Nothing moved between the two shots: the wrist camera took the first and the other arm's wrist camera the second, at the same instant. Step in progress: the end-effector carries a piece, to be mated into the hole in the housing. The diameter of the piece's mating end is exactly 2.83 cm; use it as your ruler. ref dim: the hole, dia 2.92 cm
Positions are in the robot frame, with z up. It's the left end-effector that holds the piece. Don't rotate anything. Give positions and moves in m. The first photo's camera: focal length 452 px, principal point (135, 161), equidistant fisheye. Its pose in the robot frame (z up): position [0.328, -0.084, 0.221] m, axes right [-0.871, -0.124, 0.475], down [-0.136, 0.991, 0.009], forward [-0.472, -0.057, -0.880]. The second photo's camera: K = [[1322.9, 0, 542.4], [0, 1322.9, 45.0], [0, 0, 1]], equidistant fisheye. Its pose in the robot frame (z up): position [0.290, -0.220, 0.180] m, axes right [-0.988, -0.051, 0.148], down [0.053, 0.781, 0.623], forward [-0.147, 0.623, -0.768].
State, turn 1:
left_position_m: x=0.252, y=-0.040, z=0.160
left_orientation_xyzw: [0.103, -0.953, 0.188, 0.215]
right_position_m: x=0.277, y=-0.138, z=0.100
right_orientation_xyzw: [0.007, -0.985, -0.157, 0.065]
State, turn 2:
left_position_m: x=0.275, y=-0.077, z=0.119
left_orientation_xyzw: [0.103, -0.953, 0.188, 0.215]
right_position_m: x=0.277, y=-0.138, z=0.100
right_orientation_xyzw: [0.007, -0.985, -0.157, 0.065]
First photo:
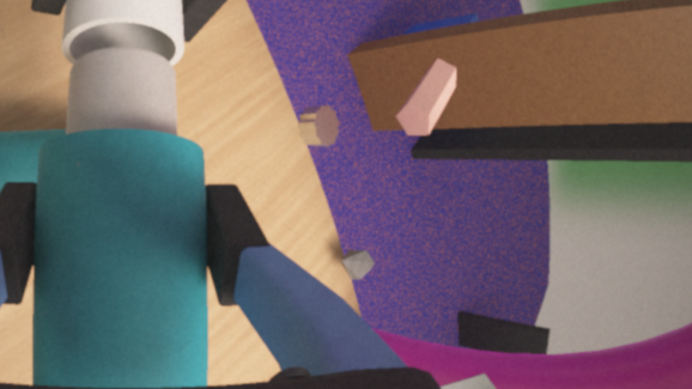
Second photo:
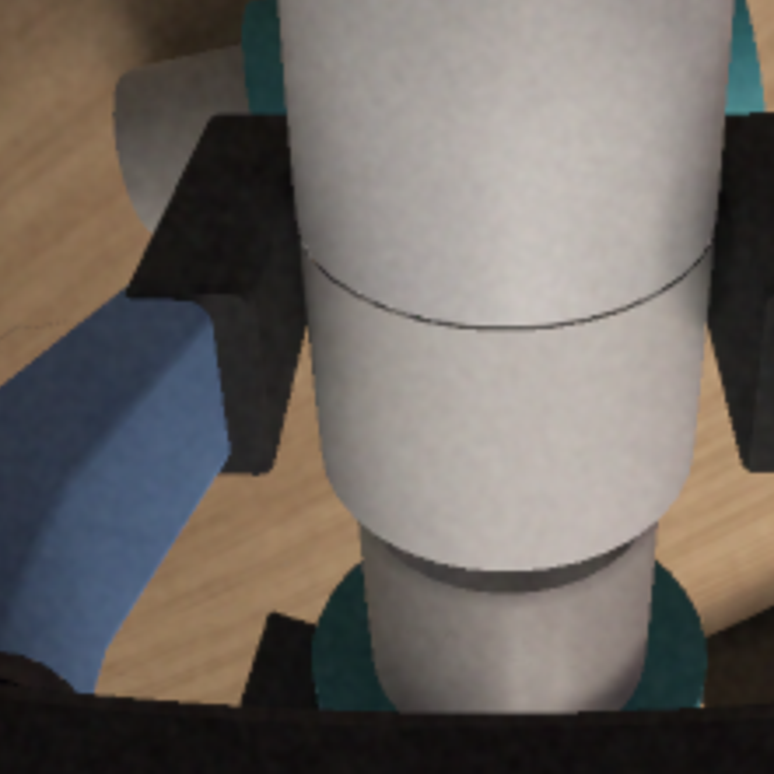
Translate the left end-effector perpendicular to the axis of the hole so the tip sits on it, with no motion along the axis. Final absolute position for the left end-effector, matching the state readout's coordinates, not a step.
x=0.275, y=-0.077, z=0.119
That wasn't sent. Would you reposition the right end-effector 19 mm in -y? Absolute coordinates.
x=0.277, y=-0.157, z=0.100
